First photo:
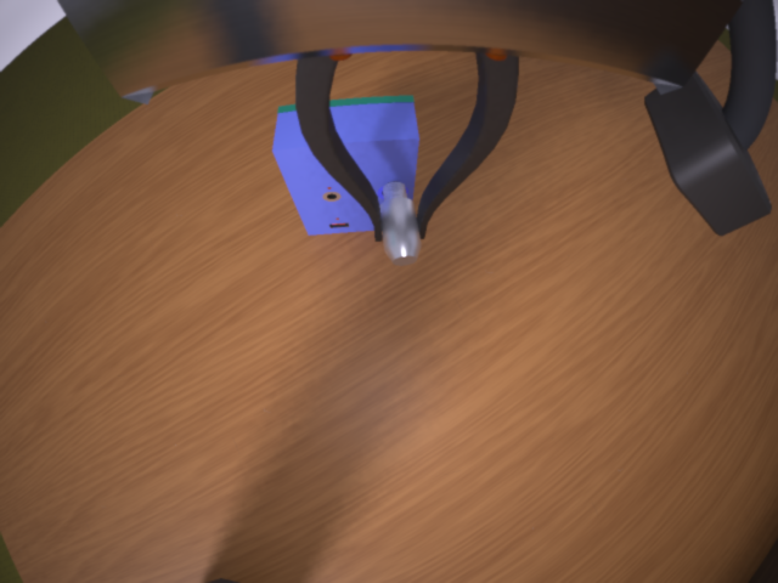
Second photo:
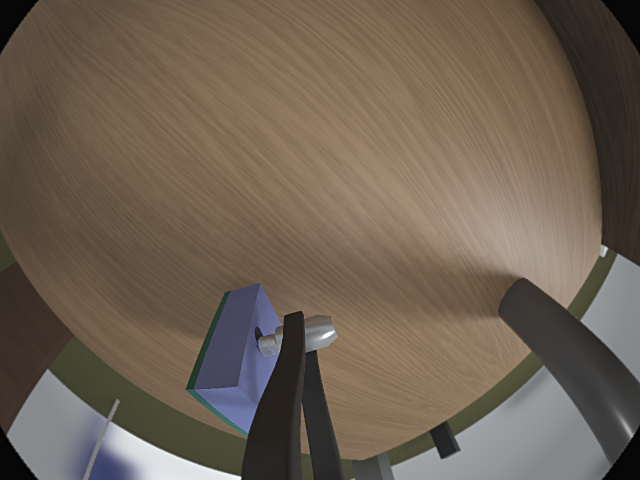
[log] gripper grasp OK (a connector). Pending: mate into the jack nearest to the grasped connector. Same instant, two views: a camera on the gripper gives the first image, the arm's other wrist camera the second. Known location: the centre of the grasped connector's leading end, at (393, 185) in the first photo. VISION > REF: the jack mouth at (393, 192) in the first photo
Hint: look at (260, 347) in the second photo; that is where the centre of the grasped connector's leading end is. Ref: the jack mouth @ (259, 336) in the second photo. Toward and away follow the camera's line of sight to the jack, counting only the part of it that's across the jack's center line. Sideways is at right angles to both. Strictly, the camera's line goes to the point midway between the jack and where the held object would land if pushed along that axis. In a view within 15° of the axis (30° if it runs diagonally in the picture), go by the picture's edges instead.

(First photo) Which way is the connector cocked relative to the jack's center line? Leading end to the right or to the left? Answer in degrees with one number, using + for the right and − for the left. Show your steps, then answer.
Leading end at (393, 185)
30 mm back along its center line: (400, 233)
If it were straight, that would be at (397, 233)
The difference has a component of 3.2 px to the right
At about 1.96 px/mm, that's 3.2 / 1.96 = 1.6 mm
Its tail end leans asin(1.6 / 30) = 3° that way, so its leading end points to the left
So: -3
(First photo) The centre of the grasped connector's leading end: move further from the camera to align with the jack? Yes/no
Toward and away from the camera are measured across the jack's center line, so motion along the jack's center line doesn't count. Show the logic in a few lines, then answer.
The first photo: leading end at (393, 185), jack at (393, 192)
The second photo: leading end at (260, 347), jack at (259, 336)
Let g be the gap along the axis, d the offset away from the first photo's camera, and s the offset to the right in the first photo
s ≈ 0.6 mm
In the first photo it looks -3.7 mm out along the axis: 0.83 g + 0.55 d = -3.7
In the second photo it looks 6.8 mm across the axis (down is positive): -0.7 d - 0.71 s = 6.8
Solving: g = 2.4 mm, d = -10.3 mm
So: Yes
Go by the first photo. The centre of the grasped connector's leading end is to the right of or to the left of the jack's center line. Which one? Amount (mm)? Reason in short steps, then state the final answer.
Leading end at (393, 185), jack at (393, 192)
Gap along the axis ≈ 2.3 mm
Pushed straight in, it lands at (393, 182)
Its miss has a component of 1.0 px to the right
Scale that way ≈ 1.78 px/mm
Offset = 1.0 / 1.78 = 0.6 mm
So: 0.6 mm right
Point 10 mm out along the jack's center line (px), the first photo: (394, 207)
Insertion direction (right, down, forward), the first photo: [-0.07, -0.95, 0.30]
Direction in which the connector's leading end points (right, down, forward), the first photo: [-0.12, -0.95, 0.30]
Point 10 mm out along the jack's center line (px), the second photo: (273, 333)
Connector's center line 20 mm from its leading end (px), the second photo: (291, 339)
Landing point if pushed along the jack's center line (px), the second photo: (257, 348)
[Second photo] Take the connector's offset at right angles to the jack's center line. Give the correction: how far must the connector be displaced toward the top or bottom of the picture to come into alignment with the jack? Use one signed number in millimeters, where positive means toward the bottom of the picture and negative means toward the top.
-6.9 mm
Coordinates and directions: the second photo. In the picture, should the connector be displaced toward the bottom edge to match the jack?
No
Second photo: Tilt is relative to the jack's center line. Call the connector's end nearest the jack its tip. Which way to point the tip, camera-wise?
Toward the camera.
